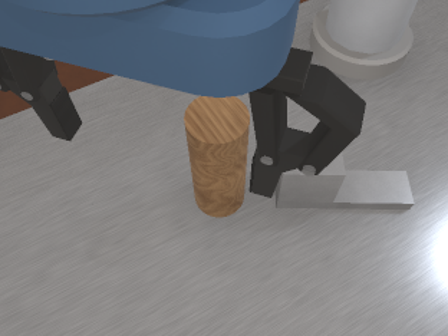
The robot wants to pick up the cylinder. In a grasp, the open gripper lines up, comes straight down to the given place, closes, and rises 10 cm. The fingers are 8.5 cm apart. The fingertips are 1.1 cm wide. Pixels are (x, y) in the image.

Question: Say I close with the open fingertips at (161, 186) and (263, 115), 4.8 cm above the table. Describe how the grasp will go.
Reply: It's held firmly, and lifts cleanly.
